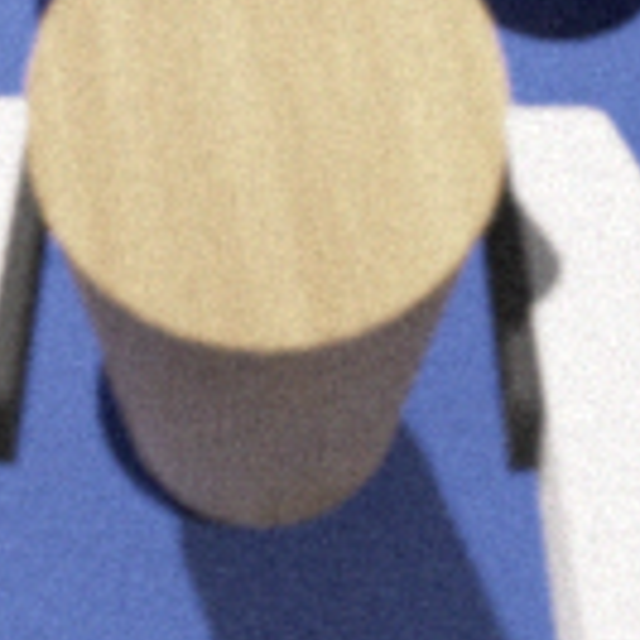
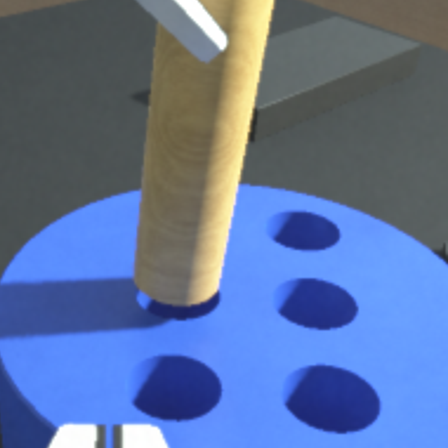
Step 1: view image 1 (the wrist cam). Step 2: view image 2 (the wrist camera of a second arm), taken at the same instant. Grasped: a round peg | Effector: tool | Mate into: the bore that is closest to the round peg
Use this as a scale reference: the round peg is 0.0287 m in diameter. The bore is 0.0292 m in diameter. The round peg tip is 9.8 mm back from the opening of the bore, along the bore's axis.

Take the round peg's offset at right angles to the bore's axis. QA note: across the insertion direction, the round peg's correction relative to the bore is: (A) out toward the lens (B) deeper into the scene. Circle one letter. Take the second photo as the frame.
B
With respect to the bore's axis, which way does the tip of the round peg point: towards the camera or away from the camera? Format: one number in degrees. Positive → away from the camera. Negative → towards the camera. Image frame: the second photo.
3
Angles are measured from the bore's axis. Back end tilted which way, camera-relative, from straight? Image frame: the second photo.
Toward the camera.
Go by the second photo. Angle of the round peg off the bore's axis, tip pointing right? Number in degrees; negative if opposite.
-3
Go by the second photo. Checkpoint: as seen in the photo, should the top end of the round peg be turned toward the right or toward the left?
left
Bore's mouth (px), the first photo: [227, 394]
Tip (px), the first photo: [263, 391]
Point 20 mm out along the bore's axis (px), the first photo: [217, 376]
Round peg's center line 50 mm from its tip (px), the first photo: [264, 298]
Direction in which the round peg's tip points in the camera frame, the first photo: [-0.03, 0.39, 0.92]
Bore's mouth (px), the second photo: [178, 293]
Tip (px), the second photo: [175, 277]
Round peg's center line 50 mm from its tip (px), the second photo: [195, 141]
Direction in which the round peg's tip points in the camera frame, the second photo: [-0.08, 0.74, 0.67]
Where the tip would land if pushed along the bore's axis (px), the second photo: [174, 300]
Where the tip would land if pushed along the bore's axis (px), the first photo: [266, 399]
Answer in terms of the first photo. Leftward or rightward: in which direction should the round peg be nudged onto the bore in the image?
Leftward
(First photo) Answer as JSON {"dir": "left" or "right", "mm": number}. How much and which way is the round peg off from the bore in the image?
{"dir": "right", "mm": 4}
